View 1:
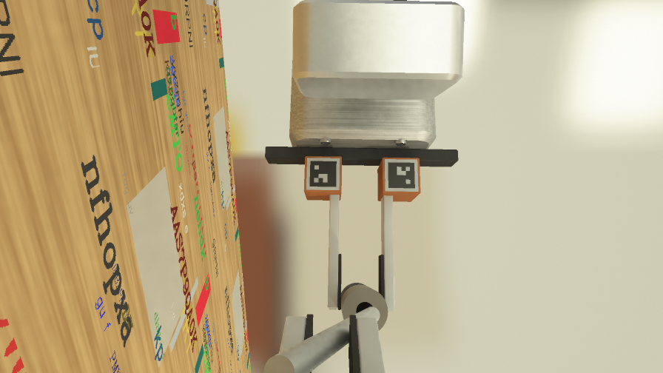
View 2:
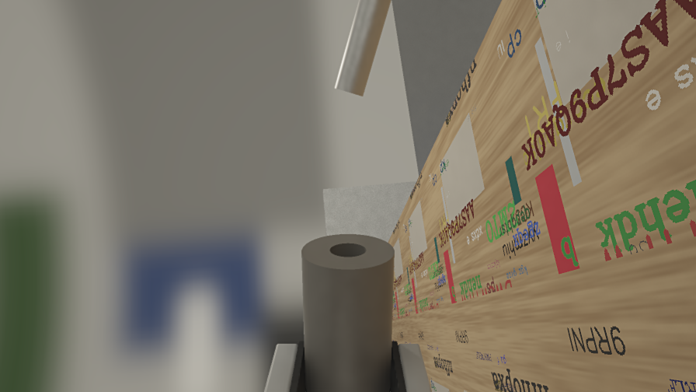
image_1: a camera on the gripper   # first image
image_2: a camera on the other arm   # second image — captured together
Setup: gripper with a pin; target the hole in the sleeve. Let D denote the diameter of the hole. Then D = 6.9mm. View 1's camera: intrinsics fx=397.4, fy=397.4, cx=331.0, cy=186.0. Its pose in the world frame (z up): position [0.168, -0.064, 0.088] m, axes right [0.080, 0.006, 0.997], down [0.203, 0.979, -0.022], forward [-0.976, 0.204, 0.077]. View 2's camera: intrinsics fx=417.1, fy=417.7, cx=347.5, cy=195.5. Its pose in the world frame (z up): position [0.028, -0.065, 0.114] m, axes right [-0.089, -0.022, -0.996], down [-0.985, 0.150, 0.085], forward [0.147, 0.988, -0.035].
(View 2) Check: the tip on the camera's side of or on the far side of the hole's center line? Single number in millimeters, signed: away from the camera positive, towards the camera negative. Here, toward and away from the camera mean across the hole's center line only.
-1.9

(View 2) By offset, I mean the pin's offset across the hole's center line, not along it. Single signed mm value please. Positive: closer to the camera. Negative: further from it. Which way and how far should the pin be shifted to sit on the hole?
-1.9

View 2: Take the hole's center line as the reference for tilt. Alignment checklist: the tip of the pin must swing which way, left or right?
right

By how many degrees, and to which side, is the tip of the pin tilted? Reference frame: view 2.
16° to the left
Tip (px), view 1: [372, 314]
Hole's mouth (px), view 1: [365, 311]
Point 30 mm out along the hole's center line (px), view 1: [372, 321]
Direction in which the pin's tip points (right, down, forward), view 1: [0.28, 0.19, 0.94]
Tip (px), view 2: [348, 92]
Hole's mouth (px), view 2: [347, 249]
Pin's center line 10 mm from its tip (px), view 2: [366, 31]
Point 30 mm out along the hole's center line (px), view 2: [347, 86]
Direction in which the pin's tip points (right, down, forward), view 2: [-0.28, 0.93, 0.23]
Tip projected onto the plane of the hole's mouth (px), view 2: [348, 253]
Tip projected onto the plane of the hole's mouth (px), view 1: [364, 306]

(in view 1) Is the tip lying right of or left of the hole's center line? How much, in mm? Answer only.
Left, 0.1 mm
